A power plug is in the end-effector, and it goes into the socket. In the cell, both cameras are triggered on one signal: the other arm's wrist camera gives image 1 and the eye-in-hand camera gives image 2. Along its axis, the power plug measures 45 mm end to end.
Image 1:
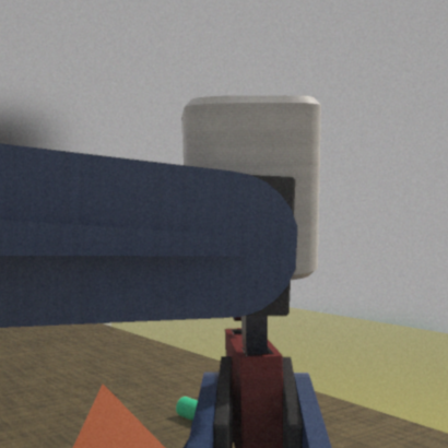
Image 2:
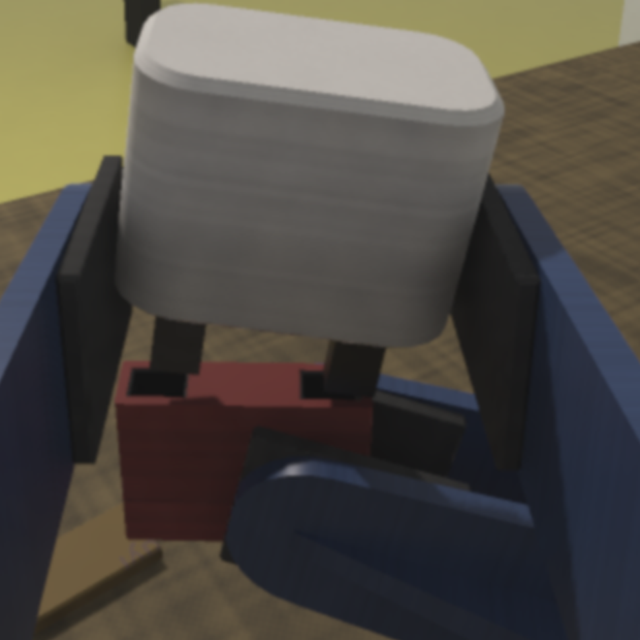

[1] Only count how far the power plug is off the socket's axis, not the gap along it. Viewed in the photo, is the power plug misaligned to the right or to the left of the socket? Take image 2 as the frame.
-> Right
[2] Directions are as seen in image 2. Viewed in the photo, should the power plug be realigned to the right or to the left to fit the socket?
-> Left
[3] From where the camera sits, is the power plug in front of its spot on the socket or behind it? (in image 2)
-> in front
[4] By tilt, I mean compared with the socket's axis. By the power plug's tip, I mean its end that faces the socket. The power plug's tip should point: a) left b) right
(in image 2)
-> b
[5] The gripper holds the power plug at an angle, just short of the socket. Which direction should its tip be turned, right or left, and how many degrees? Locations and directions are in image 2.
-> Right, 8 degrees
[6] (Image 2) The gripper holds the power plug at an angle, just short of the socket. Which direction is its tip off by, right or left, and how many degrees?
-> Left, 8 degrees
